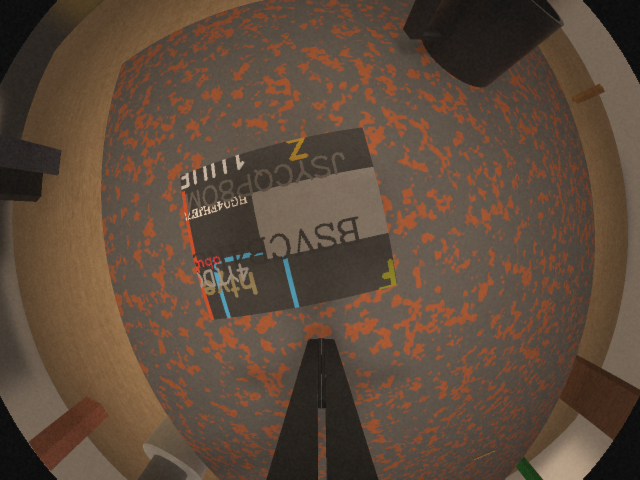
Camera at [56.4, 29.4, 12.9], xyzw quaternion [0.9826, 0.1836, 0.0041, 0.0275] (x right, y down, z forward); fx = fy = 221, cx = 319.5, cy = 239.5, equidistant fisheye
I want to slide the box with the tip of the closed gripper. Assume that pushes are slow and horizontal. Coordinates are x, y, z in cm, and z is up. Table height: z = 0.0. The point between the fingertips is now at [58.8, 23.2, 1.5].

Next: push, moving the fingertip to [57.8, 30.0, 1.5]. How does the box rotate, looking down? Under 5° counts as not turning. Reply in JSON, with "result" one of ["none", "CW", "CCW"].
{"result": "CCW"}
